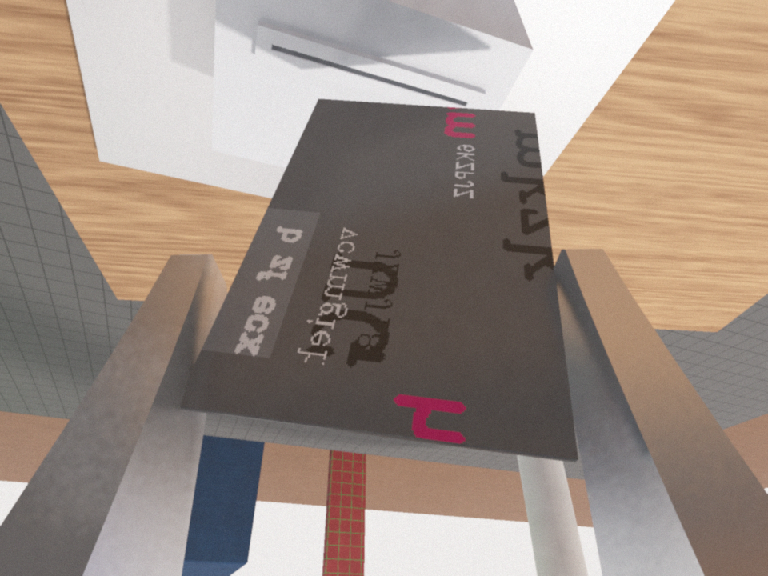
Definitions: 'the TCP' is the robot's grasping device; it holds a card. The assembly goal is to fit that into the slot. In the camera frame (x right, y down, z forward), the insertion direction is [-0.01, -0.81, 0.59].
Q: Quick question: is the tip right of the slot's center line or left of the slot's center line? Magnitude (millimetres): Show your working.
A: Tip at (424, 106), slot at (374, 77)
Gap along the axis ≈ 14.2 mm
Pushed straight in, it lands at (421, 76)
Its miss has a component of 47.2 px right
Scale that way ≈ 3.74 px/mm
Offset = 47.2 / 3.74 = 12.6 mm
So: right, 12.6 mm
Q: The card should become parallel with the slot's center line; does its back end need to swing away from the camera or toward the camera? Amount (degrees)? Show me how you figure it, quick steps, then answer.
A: If it were straight, the card would be seen about 33° from end-on
It's seen about 29° from end-on
Its back end leans 33 - 29 = 4° toward the camera, so its tip points away from the camera
So: away, 4°
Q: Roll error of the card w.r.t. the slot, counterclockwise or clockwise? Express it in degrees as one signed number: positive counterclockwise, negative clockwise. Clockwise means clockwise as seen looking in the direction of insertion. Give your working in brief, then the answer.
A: Across its tip, its midline runs from (324, 100) to (528, 113)
Matched to the slot, that would run from (325, 68) to (516, 142)
So it's rolled about 18° counterclockwise
So: 18
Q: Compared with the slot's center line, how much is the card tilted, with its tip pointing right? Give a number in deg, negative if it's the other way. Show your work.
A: Tip at (424, 106)
50 mm back along its center line: (400, 245)
If it were straight, that would be at (439, 261)
The difference has a component of 39.1 px left
At about 5.43 px/mm, that's 39.1 / 5.43 = 7.2 mm
Its back end leans asin(7.2 / 50) = 8° that way, so its tip points right
So: 8
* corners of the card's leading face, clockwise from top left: (324, 98), (529, 111), (528, 115), (324, 101)
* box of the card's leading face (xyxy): [324, 98, 529, 115]
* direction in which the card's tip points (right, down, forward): [0.14, -0.75, 0.64]
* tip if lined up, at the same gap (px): (373, 108)
